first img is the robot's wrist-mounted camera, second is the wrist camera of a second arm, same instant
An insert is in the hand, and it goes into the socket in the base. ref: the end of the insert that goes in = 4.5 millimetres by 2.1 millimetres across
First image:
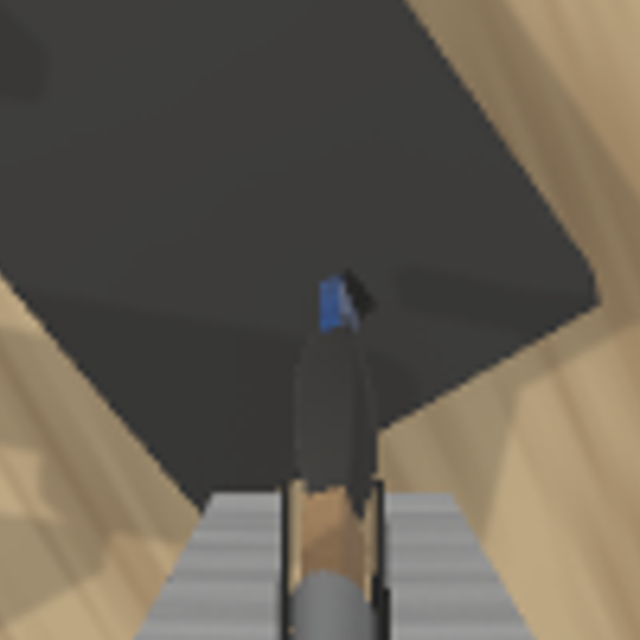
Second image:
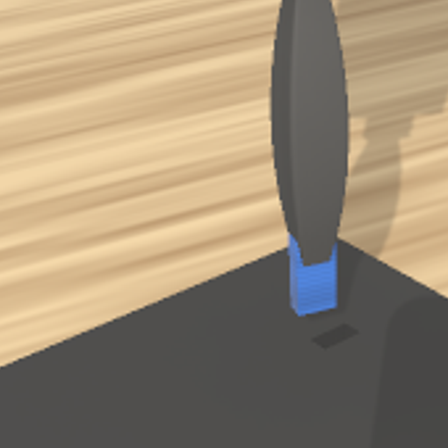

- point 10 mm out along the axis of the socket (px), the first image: (354, 344)
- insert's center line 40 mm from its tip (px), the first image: (334, 547)
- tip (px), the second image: (313, 307)
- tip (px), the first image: (337, 298)
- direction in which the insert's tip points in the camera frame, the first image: [0.01, -0.45, 0.89]
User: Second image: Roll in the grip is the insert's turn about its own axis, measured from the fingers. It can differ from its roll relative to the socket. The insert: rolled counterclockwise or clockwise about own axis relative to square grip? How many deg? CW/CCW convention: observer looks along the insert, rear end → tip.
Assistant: Hard to tell from this view: probably between 14 degrees counterclockwise and 43 degrees counterclockwise. A closer look or another angle would help.
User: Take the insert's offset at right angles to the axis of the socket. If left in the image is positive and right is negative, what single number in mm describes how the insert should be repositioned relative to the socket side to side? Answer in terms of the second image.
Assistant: -2.2 mm
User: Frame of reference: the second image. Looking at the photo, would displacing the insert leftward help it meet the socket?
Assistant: No
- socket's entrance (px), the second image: (335, 336)
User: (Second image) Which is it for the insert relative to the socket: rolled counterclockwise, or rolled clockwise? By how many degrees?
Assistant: Hard to tell from this view: somewhere between 38 degrees clockwise and 9 degrees clockwise. A closer look or another angle would help.
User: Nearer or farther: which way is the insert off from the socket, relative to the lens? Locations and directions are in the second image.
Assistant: Nearer
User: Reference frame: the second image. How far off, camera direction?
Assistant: 1.7 mm too close to the camera.
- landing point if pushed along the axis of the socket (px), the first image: (337, 274)
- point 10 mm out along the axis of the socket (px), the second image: (331, 258)
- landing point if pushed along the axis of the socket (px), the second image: (315, 345)
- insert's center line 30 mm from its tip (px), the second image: (307, 46)
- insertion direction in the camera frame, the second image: [0.00, 0.84, 0.54]
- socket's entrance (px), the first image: (353, 295)
